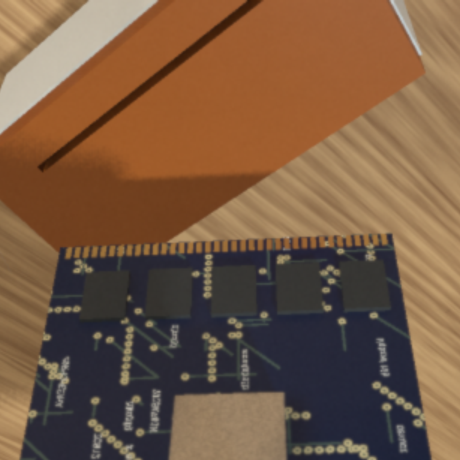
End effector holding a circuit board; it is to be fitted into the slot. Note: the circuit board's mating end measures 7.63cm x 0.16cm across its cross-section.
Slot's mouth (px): (149, 84)
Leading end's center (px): (225, 242)
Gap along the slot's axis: 37.4 mm
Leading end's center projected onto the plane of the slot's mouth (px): (226, 156)
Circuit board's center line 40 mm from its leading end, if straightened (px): (223, 364)
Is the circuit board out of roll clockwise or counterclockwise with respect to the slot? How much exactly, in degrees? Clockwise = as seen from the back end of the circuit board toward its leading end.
Clockwise, 33°
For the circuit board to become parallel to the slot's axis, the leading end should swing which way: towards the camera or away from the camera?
Away
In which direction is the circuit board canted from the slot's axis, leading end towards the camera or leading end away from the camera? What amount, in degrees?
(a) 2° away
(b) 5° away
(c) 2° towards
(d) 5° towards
d
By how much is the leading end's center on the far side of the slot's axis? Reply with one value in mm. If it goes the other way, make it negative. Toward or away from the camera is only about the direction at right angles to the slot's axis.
16.4
